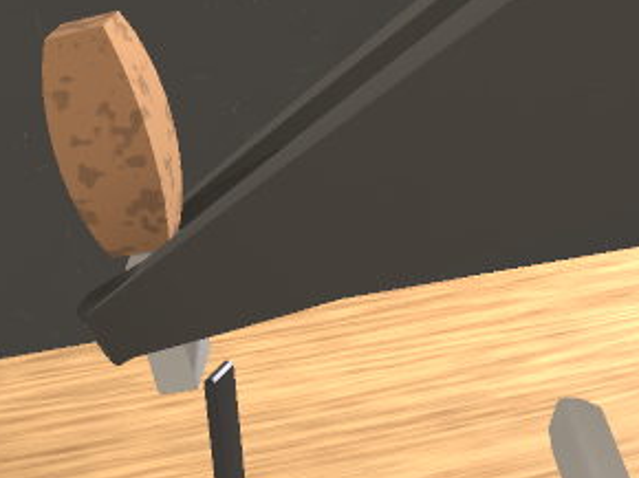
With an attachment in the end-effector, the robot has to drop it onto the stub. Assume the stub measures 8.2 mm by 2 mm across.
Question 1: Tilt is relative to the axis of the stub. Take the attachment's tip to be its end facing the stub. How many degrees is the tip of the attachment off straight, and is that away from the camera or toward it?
5°, away from the camera

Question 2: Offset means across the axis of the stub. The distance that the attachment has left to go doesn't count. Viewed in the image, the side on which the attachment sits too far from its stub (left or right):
Left

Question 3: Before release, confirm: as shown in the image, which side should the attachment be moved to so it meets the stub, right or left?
Right

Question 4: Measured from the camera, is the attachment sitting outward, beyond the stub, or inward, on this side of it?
Inward

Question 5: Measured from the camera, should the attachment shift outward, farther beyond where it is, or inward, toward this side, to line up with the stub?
Outward

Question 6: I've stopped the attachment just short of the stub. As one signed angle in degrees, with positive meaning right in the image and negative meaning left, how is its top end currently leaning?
-9°

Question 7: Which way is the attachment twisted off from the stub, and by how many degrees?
Counterclockwise, 14°

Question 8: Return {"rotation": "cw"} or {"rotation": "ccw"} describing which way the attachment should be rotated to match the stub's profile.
{"rotation": "cw"}
